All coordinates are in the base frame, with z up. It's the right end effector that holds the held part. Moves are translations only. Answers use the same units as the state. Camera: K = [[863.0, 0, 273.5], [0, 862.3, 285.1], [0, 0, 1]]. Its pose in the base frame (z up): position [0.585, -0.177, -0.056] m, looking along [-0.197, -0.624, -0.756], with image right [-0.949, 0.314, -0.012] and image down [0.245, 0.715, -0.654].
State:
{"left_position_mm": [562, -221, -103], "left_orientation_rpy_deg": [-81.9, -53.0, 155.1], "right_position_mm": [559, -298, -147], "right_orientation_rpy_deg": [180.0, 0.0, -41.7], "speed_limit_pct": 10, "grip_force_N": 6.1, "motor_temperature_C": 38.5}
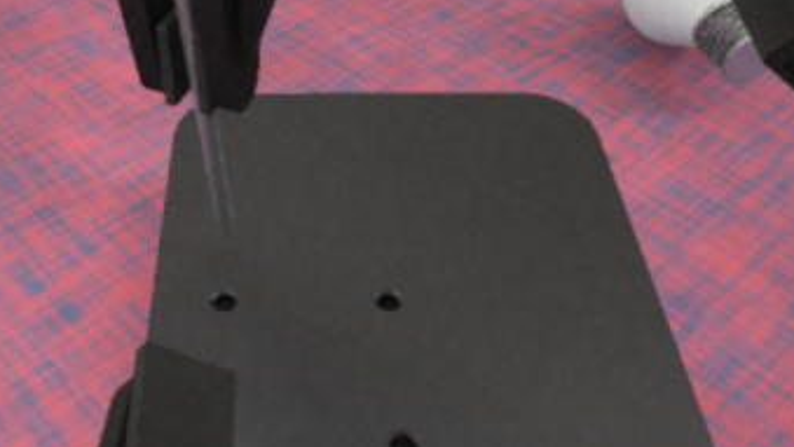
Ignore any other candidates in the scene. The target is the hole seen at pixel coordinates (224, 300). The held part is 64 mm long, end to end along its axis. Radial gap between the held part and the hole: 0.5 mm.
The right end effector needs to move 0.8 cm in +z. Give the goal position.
[559, -298, -139]
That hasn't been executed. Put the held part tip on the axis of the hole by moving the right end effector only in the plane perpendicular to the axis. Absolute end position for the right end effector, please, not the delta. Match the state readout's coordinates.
[564, -284, -147]
